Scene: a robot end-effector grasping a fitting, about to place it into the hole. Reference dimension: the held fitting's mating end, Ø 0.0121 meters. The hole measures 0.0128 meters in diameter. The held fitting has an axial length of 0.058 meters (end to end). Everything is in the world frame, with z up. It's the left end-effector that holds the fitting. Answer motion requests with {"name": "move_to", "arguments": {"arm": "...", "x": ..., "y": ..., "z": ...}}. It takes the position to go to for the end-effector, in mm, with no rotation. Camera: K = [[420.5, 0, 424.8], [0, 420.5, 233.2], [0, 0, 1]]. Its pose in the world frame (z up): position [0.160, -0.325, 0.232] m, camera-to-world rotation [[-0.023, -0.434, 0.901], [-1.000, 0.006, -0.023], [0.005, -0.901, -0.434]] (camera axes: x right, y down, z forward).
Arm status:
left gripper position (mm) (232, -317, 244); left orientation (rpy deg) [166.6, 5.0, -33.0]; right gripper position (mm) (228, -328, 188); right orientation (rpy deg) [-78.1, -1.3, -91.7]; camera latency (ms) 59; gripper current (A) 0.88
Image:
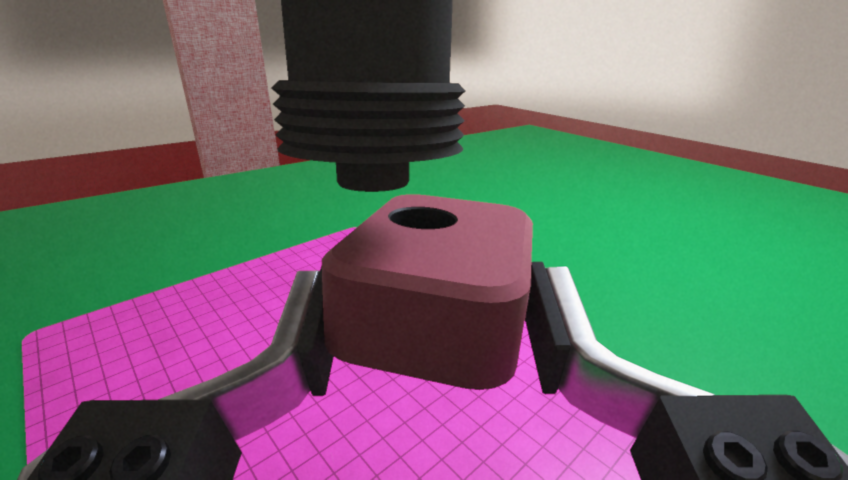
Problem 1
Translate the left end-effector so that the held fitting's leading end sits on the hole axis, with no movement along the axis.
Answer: {"name": "move_to", "arguments": {"arm": "left", "x": 240, "y": -326, "z": 243}}
